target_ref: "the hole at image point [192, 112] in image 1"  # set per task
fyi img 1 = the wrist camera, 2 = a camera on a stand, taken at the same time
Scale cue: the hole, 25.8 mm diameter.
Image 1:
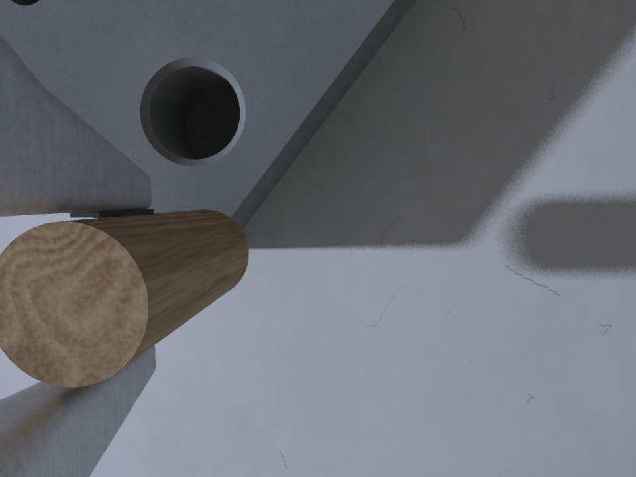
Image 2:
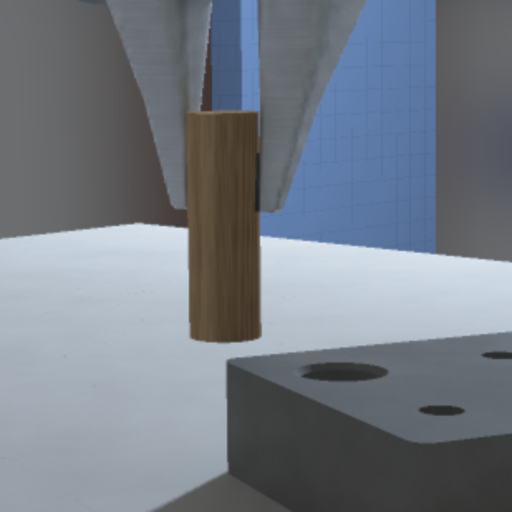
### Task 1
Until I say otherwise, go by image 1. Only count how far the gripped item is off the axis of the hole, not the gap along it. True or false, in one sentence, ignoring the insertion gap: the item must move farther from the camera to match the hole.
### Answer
True, it must move farther from the camera.

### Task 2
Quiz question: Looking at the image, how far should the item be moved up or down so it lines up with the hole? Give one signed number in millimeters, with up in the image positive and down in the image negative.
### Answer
+38 mm

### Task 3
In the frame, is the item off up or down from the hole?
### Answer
down

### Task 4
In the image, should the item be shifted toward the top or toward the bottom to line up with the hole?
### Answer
Toward the top
